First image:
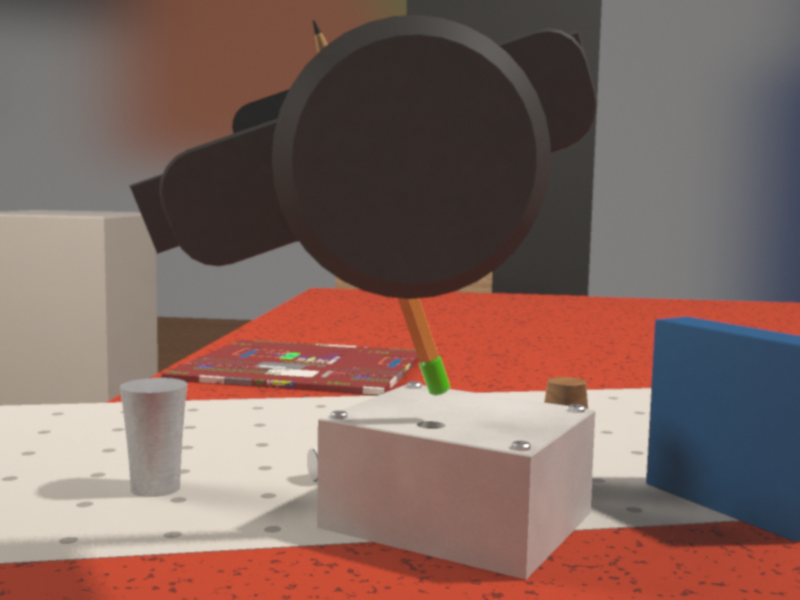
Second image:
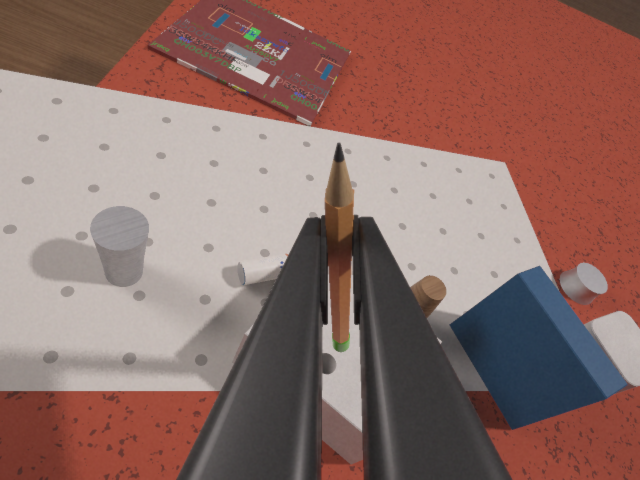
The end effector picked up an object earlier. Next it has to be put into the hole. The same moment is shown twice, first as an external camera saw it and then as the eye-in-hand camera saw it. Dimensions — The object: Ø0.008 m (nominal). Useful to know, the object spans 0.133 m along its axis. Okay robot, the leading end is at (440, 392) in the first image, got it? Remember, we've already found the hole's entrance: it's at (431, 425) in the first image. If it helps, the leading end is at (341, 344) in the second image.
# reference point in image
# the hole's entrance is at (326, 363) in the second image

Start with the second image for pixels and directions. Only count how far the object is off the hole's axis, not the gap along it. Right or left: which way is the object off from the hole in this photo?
It's off to the right.
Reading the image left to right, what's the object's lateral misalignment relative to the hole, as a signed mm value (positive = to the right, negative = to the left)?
+3.9 mm
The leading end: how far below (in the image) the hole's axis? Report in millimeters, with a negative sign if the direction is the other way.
-6.0
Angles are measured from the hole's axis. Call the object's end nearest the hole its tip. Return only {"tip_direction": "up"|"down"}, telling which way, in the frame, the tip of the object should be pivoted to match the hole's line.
{"tip_direction": "down"}
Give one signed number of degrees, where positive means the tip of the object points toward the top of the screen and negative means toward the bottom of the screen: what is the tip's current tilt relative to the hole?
4
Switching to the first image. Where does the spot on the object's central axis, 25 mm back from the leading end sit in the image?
(418, 327)
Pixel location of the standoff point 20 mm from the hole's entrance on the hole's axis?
(432, 369)
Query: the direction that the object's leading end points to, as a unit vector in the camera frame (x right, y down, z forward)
[0.32, 0.92, 0.23]
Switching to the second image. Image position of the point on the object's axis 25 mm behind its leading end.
(340, 325)
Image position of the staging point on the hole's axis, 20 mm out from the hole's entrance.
(340, 348)
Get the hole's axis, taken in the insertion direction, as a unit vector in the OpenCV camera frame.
[-0.30, 0.55, 0.78]
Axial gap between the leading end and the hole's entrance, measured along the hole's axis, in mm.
10.4 mm
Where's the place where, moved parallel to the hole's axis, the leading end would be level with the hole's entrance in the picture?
(333, 352)
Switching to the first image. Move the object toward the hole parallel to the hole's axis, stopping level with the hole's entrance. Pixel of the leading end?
(439, 420)
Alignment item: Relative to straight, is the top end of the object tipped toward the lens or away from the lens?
The top end is tipped 7° toward the lens.
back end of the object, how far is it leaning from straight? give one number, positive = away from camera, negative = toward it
-7°
